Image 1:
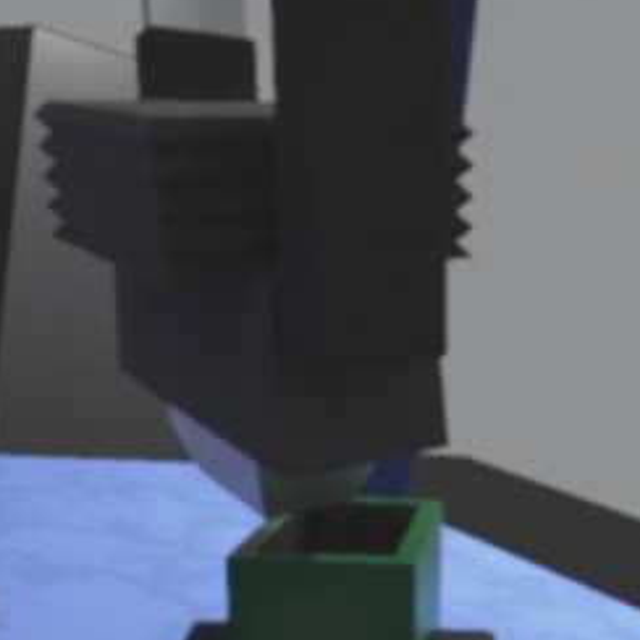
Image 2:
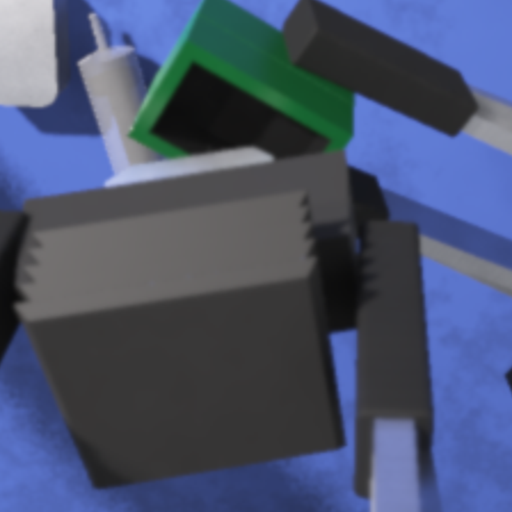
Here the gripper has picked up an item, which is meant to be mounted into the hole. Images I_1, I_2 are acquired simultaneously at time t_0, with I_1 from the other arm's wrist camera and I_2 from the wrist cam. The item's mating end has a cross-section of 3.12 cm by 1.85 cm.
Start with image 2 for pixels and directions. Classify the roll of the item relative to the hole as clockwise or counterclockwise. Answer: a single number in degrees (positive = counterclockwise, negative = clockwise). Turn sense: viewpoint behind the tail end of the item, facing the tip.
39
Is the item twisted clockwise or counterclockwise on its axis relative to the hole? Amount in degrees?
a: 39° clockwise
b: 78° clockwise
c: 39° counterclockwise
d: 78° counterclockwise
c
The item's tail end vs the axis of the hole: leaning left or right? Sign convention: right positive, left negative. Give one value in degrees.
9
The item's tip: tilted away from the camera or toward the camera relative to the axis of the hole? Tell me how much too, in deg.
3° toward
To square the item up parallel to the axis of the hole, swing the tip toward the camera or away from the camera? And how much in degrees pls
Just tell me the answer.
3° away
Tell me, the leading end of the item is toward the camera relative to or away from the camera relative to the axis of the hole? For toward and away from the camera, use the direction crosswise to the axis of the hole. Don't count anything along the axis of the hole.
Away
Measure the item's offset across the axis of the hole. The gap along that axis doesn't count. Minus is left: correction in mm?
5 mm
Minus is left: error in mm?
-5 mm
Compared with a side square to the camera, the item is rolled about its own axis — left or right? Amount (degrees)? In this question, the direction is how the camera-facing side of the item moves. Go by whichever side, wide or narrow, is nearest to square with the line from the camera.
12° left
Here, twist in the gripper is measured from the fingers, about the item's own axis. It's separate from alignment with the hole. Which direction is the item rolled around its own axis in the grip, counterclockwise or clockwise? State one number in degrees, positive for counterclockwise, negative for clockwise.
7
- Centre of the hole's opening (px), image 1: [346, 525]
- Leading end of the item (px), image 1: [274, 484]
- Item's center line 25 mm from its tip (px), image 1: [262, 318]
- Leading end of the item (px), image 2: [199, 184]
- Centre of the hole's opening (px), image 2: [240, 136]
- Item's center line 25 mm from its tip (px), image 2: [197, 269]
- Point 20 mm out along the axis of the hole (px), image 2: [226, 189]
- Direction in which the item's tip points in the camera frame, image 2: [-0.11, -0.55, 0.83]
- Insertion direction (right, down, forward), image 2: [0.03, -0.48, 0.88]
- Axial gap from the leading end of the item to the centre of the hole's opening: 5 mm
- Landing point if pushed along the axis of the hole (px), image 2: [203, 171]
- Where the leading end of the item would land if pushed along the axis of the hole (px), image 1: [275, 519]
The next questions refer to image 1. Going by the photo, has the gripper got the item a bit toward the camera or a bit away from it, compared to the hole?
A bit away from the camera, 5 mm.
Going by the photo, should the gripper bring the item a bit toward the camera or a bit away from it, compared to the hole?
A bit toward the camera, 5 mm.
